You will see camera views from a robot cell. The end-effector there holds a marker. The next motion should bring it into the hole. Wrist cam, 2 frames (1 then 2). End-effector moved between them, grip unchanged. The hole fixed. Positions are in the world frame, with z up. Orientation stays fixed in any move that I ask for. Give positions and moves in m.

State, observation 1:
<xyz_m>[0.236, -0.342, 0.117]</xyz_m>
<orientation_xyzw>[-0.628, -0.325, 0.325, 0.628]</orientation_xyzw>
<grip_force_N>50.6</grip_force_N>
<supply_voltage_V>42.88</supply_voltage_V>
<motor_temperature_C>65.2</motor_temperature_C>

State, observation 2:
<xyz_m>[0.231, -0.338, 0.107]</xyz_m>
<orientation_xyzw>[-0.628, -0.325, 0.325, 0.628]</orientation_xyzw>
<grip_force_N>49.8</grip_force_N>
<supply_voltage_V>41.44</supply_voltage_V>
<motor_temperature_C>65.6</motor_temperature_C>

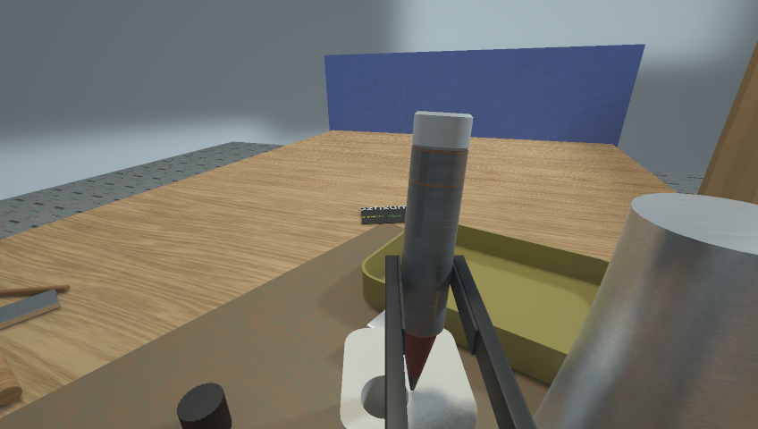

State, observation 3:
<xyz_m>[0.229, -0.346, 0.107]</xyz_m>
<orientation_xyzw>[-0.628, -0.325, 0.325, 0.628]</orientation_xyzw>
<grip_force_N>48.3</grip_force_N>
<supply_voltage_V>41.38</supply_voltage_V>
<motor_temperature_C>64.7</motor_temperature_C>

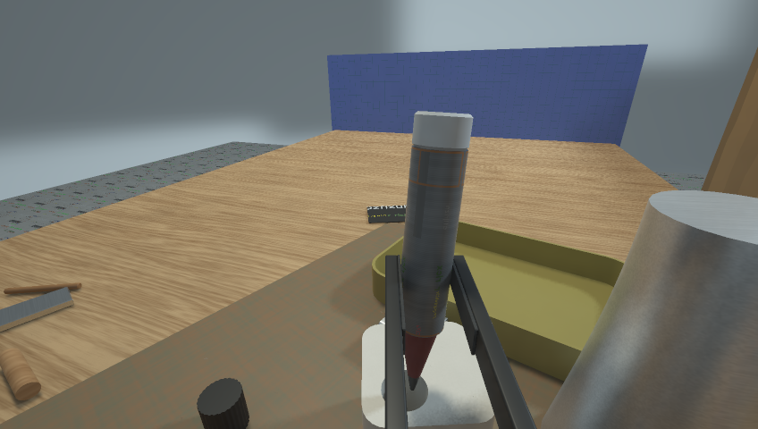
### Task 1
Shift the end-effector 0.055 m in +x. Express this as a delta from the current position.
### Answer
[0.055, 0.000, 0.000]
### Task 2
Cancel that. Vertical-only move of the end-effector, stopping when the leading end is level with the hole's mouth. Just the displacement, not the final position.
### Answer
[0.000, 0.000, -0.002]
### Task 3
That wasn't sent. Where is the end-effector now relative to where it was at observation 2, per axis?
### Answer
[-0.002, -0.008, 0.000]
